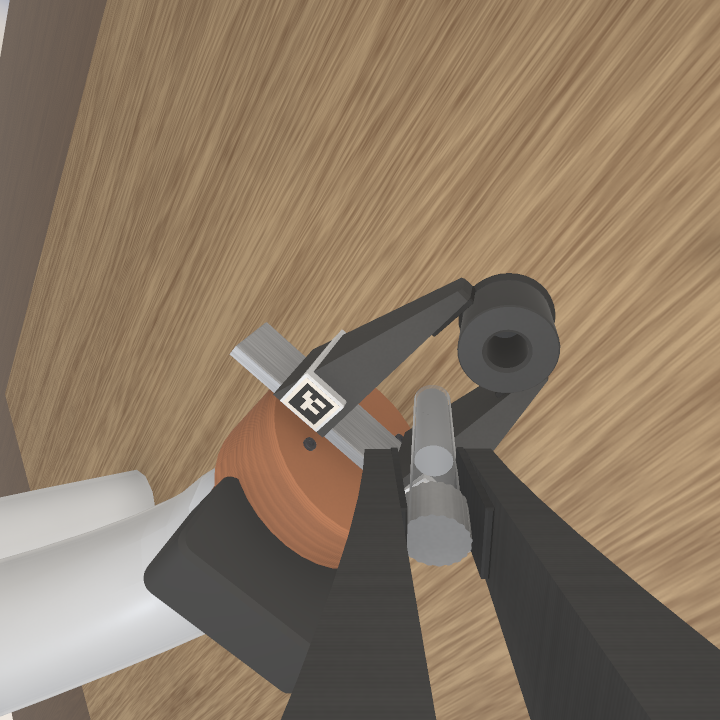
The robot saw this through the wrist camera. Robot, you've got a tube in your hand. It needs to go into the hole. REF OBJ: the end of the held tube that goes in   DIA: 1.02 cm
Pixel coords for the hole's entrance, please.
[506, 351]

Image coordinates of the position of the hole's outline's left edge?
[486, 349]

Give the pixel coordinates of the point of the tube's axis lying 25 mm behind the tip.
[433, 453]

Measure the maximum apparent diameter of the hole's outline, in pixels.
43

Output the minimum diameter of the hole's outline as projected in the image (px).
36

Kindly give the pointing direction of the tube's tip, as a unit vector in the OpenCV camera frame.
[0.13, -0.43, 0.89]

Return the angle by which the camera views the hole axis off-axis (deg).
25

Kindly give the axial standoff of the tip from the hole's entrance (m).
0.007

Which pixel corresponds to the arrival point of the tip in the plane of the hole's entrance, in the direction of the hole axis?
[435, 386]

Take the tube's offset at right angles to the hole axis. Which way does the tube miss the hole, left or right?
left

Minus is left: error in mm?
-19 mm

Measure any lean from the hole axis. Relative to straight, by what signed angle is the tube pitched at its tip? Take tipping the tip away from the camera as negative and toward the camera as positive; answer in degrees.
-2°

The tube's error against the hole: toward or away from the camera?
Away

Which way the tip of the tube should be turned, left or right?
It should be turned to the right.
